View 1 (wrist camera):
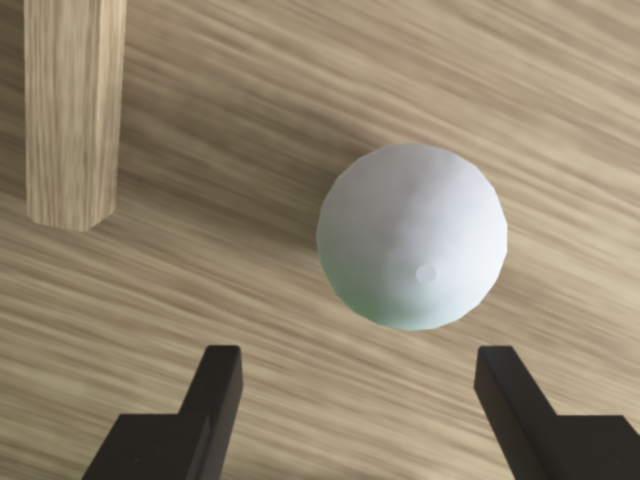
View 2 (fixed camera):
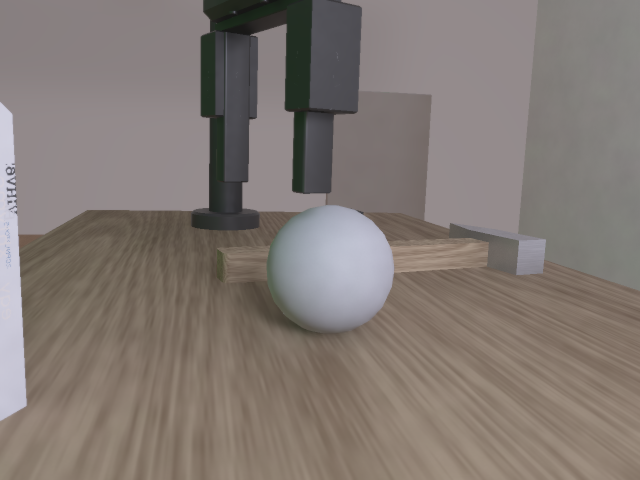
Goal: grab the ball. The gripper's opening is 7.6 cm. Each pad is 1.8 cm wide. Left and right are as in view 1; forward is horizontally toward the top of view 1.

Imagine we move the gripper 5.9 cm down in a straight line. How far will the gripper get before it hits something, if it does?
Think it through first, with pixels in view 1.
Path of the gripper's tip: (358, 367) to (350, 289)
Height above the table: 8.2 cm to 2.3 cm
After 2.2 cm, a finger hits the ball at (462, 313).
Answer: About 2.2 cm
